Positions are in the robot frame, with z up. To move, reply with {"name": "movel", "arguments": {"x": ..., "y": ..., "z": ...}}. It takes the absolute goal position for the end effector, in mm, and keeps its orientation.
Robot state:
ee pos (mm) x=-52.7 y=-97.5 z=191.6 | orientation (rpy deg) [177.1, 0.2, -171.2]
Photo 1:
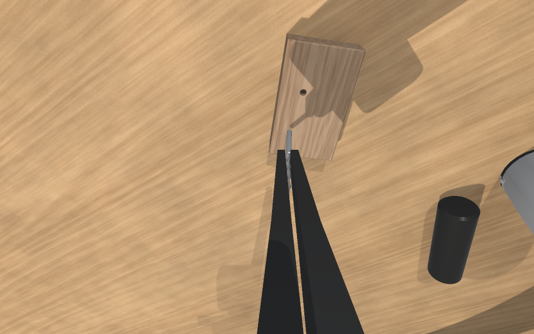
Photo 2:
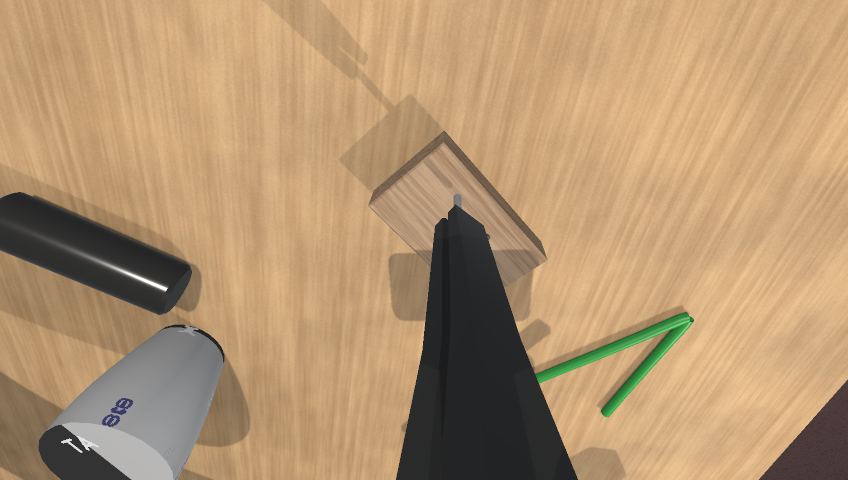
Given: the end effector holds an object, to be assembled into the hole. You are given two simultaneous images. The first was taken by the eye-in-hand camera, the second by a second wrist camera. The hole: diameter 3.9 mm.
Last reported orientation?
[177.1, 0.2, -171.2]
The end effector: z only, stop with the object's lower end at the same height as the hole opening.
{"name": "movel", "arguments": {"x": -52.7, "y": -97.5, "z": 187.7}}
